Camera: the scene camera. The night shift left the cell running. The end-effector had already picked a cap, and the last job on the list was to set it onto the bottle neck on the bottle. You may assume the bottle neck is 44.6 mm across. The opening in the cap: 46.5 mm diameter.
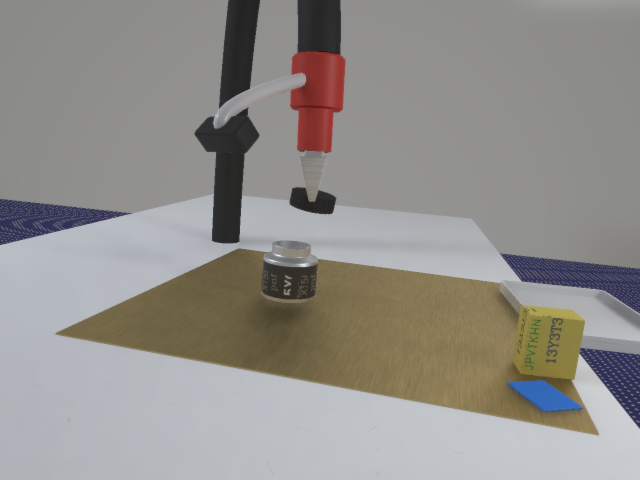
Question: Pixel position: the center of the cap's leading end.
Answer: x=311, y=207
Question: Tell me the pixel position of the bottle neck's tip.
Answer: x=291, y=244
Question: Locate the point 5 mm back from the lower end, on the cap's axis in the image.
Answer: x=312, y=203
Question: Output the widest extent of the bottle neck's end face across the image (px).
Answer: 37 px
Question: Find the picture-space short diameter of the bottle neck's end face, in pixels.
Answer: 7 px
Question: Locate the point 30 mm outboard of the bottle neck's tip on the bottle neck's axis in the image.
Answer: x=293, y=218
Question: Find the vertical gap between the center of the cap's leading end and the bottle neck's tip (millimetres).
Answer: 44.0 mm
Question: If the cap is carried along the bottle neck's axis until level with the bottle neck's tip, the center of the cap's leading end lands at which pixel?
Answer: x=308, y=245
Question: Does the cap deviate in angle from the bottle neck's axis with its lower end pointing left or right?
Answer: left
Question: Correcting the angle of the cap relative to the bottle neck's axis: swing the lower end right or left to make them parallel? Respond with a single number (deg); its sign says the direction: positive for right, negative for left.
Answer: 7
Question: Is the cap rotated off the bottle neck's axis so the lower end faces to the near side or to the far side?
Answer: far side
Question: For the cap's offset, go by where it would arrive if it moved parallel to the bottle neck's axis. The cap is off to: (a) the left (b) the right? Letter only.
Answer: b
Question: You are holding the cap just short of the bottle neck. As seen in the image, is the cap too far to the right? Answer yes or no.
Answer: Yes
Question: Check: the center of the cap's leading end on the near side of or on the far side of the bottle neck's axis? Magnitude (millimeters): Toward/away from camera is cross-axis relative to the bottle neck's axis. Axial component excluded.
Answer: Unclear from this view: probably between 15.0 mm to the near side and 9.0 mm to the far side. A closer look or another angle would help.
